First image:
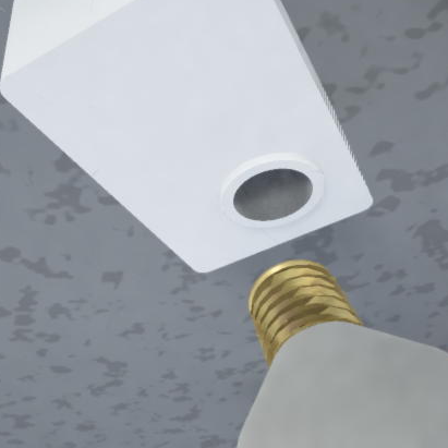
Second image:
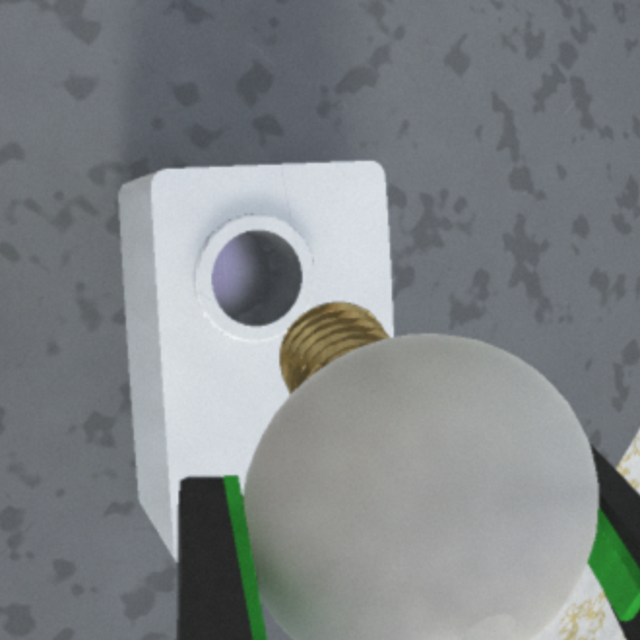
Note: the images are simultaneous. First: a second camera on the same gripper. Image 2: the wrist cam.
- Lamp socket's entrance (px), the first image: [272, 196]
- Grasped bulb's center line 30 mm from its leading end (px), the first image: [358, 434]
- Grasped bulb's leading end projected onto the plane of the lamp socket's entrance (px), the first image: [258, 173]
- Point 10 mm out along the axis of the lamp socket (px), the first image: [282, 230]
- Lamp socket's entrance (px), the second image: [258, 278]
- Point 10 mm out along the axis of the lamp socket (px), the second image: [278, 281]
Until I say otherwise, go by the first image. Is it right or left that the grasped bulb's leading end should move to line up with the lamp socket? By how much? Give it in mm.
Right, 1.8 mm
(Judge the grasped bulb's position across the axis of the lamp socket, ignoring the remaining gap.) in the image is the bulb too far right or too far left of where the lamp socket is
too far left
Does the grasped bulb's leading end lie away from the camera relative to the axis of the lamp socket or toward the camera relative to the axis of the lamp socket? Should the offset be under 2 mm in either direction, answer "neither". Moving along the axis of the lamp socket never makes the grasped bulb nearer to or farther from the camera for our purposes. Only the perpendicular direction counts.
Toward
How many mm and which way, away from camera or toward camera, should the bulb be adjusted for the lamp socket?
9.0 mm away from the camera.
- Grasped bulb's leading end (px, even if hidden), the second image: [330, 349]
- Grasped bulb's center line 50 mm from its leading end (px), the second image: [456, 577]
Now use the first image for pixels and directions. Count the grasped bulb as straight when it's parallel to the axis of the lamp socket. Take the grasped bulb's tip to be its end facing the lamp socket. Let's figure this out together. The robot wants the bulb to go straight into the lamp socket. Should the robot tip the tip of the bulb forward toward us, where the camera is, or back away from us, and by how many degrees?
Forward toward us, 19 degrees.
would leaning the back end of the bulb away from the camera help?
yes
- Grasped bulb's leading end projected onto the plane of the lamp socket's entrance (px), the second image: [258, 325]
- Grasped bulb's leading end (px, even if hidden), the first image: [291, 294]
